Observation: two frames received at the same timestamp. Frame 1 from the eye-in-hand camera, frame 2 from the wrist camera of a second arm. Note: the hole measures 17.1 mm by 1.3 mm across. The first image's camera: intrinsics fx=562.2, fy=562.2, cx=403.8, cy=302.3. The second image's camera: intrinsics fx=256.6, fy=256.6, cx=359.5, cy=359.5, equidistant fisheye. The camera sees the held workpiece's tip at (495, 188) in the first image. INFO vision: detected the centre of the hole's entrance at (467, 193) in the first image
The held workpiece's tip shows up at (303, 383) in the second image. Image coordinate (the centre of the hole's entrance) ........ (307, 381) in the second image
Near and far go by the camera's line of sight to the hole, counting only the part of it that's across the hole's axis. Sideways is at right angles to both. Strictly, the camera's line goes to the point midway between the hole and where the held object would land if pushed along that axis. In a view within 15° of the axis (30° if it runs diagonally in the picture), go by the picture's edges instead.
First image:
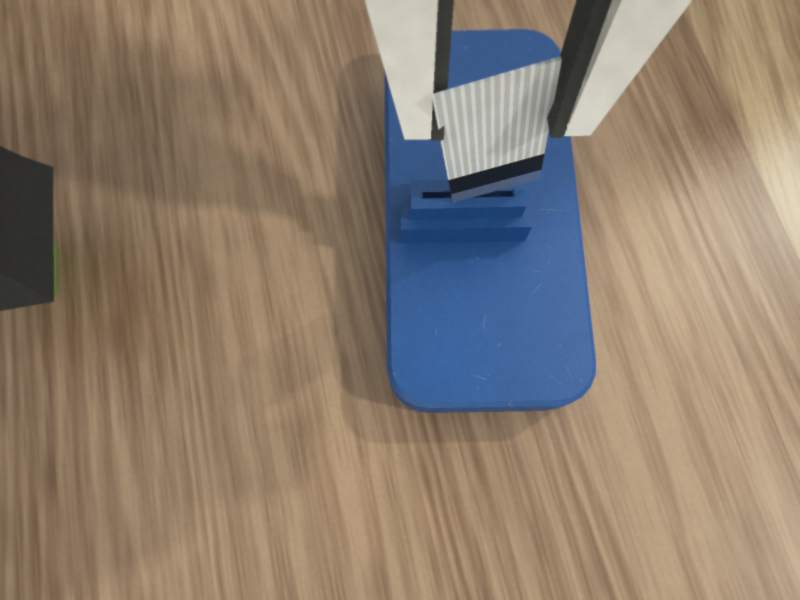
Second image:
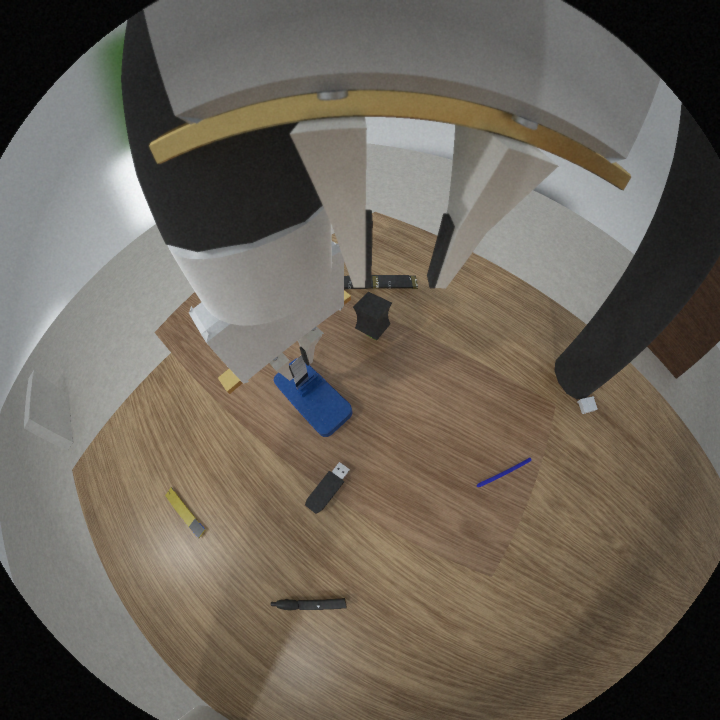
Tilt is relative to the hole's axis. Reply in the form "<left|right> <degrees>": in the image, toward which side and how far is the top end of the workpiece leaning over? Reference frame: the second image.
right 7
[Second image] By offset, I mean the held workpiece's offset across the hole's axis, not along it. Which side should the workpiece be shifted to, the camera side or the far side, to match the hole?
The far side, 1.4 mm.
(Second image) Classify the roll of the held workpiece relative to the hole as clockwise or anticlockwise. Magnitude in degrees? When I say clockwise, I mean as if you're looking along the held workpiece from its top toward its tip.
anticlockwise, 11°
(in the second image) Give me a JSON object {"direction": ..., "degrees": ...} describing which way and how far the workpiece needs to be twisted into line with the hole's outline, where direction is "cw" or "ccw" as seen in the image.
{"direction": "cw", "degrees": 11}
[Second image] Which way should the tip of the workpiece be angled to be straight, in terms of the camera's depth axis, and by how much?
Away from the camera, 6°
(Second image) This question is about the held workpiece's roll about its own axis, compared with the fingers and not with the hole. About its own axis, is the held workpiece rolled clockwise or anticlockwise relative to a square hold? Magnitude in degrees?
anticlockwise, 12°
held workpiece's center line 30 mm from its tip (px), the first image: (495, 101)
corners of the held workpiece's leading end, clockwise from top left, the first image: (451, 198), (538, 175), (539, 178), (452, 202)
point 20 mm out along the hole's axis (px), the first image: (480, 134)
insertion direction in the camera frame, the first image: [0.01, 0.28, 0.96]
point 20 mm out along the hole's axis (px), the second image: (302, 371)
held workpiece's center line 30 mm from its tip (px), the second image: (297, 363)
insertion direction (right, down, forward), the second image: [0.04, 0.52, 0.85]
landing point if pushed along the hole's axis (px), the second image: (303, 384)
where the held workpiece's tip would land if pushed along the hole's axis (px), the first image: (494, 192)
